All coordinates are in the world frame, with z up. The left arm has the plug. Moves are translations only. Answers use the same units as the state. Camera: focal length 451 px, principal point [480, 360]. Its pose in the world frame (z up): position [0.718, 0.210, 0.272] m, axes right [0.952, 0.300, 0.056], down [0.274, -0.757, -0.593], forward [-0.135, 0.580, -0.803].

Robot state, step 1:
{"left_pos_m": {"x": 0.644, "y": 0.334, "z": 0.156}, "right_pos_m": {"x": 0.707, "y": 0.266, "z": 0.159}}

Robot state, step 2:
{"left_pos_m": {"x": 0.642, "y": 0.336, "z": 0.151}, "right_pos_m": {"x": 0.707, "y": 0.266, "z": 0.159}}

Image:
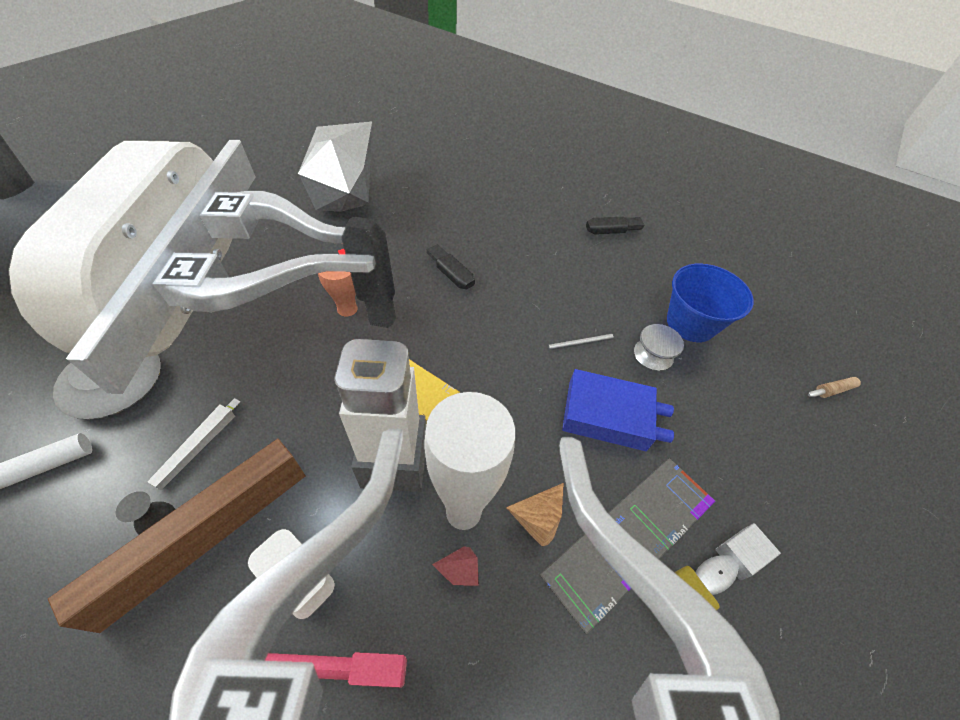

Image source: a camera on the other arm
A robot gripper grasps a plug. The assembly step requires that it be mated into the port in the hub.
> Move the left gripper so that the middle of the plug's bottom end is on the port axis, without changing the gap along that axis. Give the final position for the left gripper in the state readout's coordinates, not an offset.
{"x": 0.648, "y": 0.309, "z": 0.151}
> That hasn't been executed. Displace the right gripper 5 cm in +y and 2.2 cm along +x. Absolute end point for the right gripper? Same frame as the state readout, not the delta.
{"x": 0.729, "y": 0.316, "z": 0.159}
